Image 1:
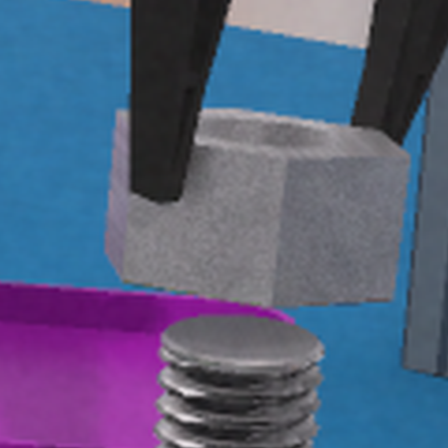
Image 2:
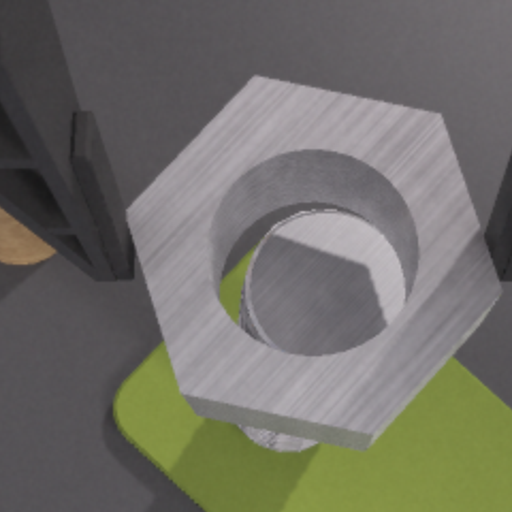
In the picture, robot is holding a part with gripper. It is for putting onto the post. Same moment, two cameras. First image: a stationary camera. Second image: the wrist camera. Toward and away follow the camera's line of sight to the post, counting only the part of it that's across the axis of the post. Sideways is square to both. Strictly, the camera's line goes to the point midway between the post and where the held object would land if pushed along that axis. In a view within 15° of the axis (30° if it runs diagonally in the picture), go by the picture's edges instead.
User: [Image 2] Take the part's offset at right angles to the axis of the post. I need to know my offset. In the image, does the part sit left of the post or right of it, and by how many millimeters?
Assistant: Left of it, 1.9 mm

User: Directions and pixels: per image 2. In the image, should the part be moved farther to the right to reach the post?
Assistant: Yes

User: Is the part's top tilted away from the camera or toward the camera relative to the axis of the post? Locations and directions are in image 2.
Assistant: toward

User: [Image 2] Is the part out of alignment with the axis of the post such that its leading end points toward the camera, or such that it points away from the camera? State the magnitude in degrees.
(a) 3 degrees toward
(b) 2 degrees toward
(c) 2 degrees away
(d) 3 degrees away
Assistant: d

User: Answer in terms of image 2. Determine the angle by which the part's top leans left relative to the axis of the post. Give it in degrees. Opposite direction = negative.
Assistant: 4

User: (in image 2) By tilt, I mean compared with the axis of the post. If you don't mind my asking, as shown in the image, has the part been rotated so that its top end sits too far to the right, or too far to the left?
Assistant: Its top end sits 4° too far to the left.

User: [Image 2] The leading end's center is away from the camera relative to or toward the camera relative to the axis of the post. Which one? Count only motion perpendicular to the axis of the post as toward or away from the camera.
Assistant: toward

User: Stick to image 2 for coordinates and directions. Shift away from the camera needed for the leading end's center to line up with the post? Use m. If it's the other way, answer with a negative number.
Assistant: 0.0034

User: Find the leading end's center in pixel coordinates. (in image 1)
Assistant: (245, 276)

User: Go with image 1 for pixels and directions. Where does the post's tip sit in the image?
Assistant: (242, 336)

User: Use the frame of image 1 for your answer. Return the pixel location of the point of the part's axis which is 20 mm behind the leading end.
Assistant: (260, 135)

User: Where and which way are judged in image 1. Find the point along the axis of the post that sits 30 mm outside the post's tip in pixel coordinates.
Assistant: (258, 127)

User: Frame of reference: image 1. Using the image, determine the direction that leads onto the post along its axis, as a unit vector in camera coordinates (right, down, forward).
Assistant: [-0.06, 0.91, 0.41]

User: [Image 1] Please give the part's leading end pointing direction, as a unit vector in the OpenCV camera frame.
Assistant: [-0.09, 0.94, 0.33]

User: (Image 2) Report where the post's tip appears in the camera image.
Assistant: (328, 288)

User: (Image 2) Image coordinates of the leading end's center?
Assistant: (312, 291)

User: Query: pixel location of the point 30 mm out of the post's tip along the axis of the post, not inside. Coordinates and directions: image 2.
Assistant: (356, 220)

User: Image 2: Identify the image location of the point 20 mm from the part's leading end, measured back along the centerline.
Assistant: (312, 252)

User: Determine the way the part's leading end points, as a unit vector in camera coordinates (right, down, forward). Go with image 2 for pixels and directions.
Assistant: [0.00, 0.13, 0.99]

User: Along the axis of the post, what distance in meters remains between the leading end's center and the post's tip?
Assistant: 0.0077 m

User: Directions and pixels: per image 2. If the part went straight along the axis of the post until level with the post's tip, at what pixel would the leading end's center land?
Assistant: (307, 306)

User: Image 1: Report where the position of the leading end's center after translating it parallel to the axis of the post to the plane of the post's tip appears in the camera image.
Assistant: (242, 328)
